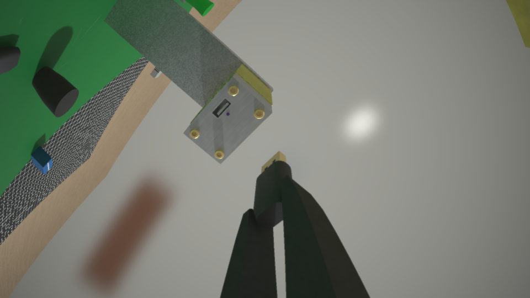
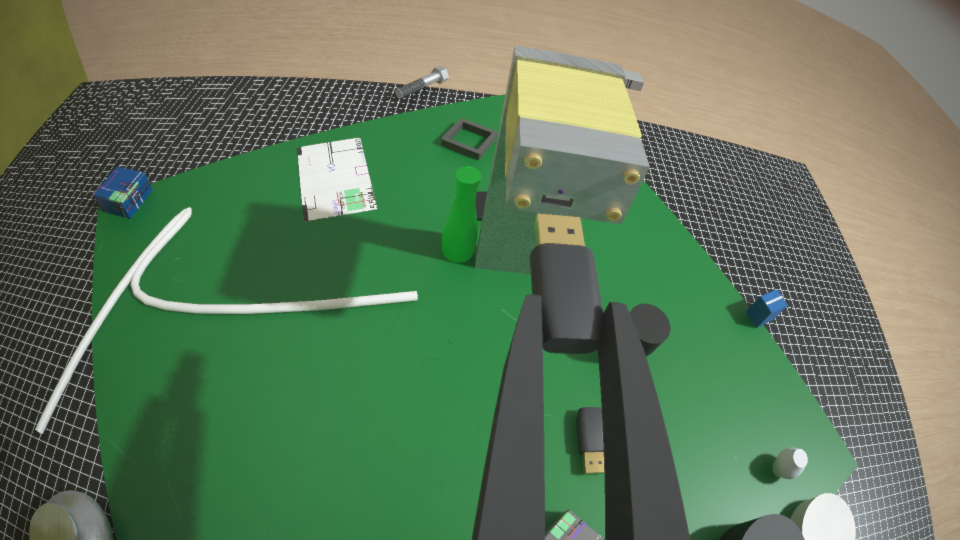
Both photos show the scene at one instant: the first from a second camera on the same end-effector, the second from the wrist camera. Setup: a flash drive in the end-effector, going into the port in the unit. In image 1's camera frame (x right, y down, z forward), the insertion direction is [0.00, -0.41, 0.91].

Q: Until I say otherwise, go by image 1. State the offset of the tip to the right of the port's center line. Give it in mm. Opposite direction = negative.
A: 32
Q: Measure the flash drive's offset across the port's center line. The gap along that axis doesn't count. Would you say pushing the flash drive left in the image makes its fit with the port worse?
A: No
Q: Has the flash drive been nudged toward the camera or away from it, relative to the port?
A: Away from it
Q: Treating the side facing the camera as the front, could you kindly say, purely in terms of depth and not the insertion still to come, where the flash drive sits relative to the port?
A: Behind it
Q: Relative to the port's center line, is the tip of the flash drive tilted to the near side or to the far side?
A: Near side
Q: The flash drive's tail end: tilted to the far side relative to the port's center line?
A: Yes
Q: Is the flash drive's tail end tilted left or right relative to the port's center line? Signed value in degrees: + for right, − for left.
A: -1.3
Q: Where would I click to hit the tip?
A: (273, 161)
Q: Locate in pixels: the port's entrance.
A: (221, 108)
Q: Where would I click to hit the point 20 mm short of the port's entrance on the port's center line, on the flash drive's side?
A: (215, 118)
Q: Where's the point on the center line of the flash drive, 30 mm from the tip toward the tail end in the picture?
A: (273, 201)
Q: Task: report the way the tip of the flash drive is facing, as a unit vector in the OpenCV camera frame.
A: [0.03, -0.44, 0.90]
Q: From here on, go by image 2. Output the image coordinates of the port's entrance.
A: (557, 201)
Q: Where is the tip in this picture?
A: (557, 220)
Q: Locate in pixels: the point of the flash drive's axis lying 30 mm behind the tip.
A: (568, 314)
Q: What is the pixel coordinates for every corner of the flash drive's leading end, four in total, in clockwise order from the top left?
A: (537, 212), (580, 216), (576, 227), (534, 224)
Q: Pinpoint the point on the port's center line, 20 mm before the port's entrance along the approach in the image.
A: (560, 241)
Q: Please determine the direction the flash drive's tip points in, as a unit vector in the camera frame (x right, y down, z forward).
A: [0.01, -0.80, 0.60]
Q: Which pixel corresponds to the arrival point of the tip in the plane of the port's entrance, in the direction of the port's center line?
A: (549, 131)
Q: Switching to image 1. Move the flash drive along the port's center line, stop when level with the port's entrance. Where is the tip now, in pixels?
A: (271, 130)
